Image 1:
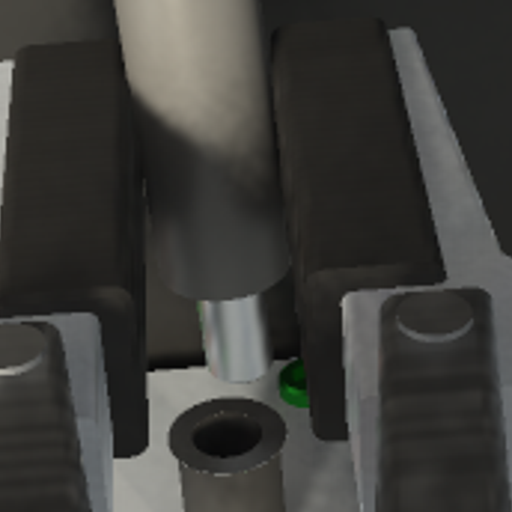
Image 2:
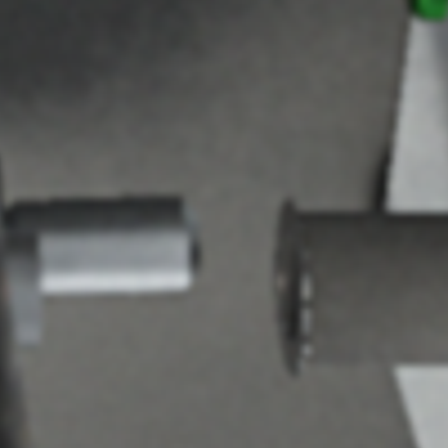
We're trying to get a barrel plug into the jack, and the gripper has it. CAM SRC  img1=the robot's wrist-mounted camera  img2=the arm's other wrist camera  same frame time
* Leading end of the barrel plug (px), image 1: (241, 370)
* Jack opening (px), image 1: (227, 435)
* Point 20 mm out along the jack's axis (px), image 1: (206, 237)
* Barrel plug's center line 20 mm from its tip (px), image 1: (211, 167)
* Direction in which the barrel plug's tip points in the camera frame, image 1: [0.14, 0.85, 0.50]
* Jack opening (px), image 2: (291, 287)
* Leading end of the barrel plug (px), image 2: (196, 242)
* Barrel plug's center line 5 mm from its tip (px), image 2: (107, 245)
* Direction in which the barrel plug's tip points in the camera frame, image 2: [1.00, -0.03, -0.02]
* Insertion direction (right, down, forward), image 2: [1.00, 0.00, 0.00]
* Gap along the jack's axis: 5 mm
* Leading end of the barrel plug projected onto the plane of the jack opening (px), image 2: (288, 242)
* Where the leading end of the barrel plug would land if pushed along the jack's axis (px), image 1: (246, 419)

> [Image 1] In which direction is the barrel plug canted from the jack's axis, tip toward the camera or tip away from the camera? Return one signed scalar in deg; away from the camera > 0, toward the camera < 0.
-0.1

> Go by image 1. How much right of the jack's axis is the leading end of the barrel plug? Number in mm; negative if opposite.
2

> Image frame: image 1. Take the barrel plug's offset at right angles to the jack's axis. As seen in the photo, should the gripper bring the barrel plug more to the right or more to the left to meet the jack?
It should bring it more to the left.

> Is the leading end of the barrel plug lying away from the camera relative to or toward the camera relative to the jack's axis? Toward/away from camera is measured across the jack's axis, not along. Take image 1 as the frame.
Away

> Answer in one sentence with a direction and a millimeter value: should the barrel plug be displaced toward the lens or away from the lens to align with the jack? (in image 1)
It should be displaced 2 mm toward the lens.

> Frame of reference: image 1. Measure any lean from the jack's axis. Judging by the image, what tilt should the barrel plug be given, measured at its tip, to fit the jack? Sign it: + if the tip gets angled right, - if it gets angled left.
-2.2°
